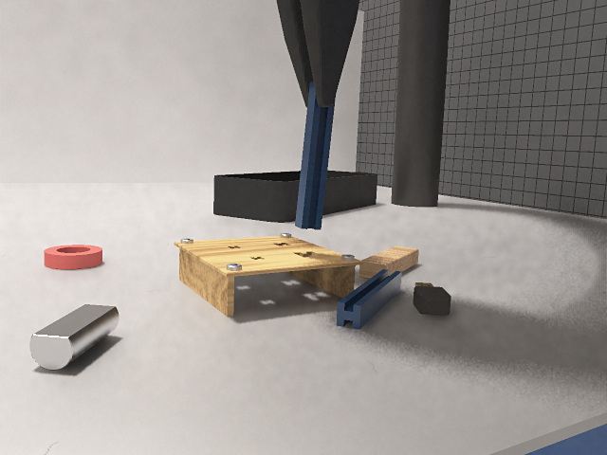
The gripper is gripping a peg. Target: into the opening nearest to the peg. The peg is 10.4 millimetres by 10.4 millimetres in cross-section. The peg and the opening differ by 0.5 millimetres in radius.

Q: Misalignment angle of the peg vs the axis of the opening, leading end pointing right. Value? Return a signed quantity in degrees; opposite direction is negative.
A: -4
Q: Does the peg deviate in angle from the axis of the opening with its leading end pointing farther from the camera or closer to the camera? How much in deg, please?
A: closer, 2 degrees
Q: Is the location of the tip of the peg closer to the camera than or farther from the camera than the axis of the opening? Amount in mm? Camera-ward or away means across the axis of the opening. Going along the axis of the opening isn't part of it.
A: Can't tell exactly from this view: somewhere between 9.0 mm closer and 2.0 mm farther. A closer look or another angle would help.
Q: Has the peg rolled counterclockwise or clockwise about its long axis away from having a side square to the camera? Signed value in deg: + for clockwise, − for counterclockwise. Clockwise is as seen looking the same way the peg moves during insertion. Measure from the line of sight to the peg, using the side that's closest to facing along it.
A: -20
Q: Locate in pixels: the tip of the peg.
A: [307, 227]
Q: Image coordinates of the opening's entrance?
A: [307, 254]
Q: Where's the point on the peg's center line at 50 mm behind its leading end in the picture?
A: [318, 128]
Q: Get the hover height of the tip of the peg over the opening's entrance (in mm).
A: 13.7 mm
